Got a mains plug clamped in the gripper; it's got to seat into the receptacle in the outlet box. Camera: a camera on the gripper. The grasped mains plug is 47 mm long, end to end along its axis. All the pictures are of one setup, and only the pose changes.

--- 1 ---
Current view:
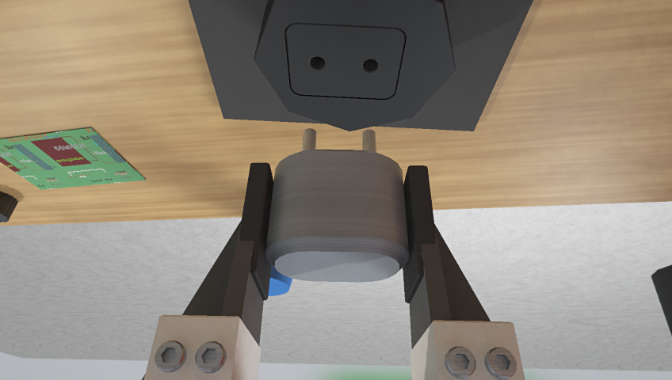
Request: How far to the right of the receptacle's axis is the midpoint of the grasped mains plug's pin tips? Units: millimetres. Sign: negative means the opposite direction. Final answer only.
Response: -0.3
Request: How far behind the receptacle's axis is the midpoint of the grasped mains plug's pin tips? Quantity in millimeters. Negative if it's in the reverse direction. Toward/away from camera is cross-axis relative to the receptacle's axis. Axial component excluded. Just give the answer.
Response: 2.4
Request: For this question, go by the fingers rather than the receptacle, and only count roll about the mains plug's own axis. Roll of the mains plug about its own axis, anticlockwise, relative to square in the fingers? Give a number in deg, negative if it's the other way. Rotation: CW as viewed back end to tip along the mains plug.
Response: 0
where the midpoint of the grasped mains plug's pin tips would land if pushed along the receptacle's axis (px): (342, 69)

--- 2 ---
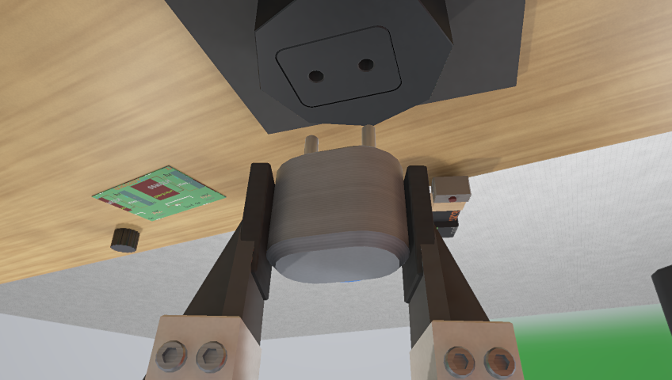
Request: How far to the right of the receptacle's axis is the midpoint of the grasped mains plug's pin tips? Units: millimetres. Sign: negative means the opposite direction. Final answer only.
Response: -0.7
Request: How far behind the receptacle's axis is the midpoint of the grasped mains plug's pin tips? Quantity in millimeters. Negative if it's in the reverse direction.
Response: -2.8
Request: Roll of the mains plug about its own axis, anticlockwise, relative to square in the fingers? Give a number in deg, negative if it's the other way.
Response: 17
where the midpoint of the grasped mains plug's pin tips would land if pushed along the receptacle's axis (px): (338, 65)

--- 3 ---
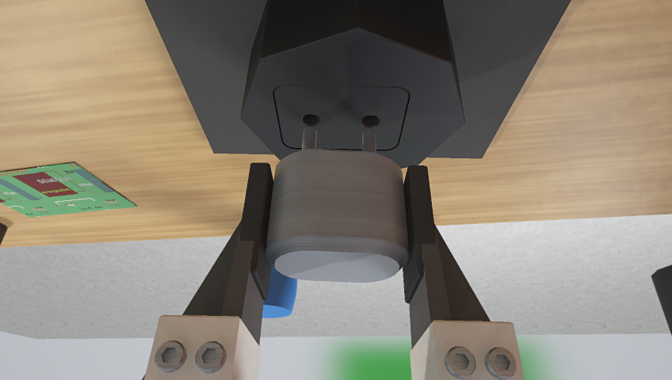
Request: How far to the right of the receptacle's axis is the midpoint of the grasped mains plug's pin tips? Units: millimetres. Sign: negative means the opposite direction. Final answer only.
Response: -0.4
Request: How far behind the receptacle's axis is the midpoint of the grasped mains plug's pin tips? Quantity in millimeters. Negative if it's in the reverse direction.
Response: 2.7
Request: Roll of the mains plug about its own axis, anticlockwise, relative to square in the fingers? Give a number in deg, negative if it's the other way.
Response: -3
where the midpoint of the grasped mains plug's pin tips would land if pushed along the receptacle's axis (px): (339, 126)

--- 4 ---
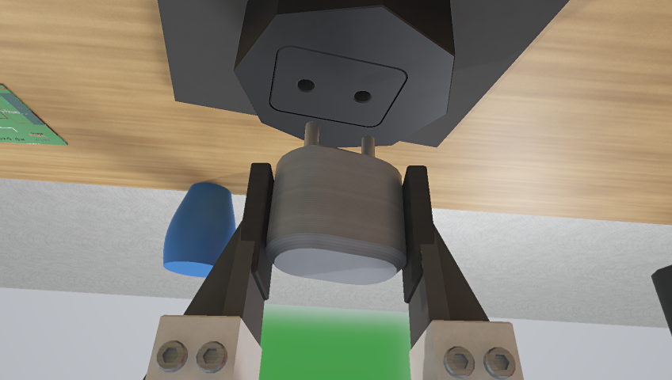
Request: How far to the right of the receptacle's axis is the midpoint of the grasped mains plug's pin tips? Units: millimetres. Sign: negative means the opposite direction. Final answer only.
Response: 2.8
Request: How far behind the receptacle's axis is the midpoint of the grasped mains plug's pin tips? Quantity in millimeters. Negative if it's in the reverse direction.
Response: 4.6
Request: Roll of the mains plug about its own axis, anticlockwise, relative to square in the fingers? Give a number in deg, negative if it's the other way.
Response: -19
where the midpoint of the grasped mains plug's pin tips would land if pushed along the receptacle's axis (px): (342, 100)

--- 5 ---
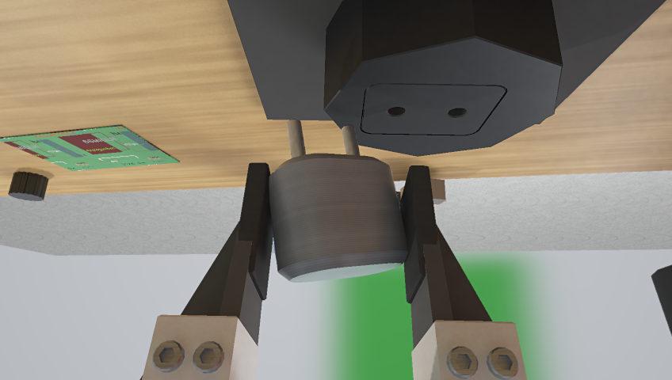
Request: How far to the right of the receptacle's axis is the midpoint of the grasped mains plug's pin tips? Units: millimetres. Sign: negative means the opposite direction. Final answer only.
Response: -32.8
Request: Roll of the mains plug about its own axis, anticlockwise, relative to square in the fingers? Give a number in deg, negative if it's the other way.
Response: -28
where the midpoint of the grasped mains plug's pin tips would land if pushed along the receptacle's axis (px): (322, 111)

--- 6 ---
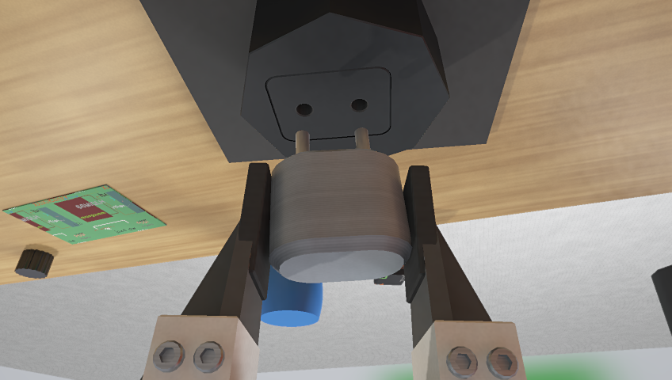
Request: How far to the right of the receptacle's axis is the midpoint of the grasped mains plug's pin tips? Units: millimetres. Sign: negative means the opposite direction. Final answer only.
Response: 0.0
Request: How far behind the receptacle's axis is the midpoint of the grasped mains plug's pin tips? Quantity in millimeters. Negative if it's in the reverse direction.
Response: -1.9
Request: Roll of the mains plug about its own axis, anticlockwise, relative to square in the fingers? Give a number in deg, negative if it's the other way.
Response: 0
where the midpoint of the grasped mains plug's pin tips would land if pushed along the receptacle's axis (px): (331, 103)

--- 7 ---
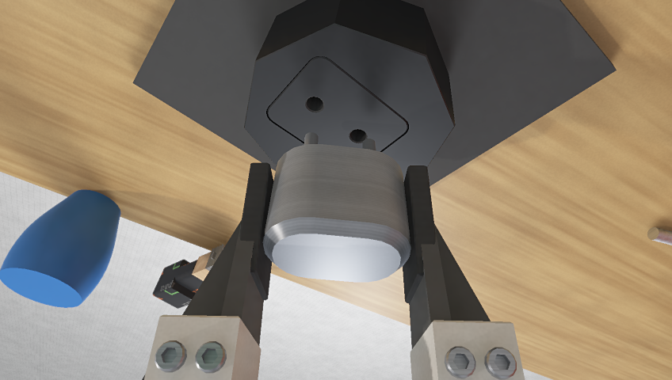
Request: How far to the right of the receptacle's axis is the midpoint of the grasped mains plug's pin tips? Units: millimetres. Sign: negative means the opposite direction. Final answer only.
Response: 2.2
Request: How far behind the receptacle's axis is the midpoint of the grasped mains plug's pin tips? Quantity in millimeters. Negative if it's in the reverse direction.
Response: 2.3
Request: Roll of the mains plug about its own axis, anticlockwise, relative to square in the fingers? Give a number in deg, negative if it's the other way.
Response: -6
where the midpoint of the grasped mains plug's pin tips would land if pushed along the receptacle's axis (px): (342, 127)
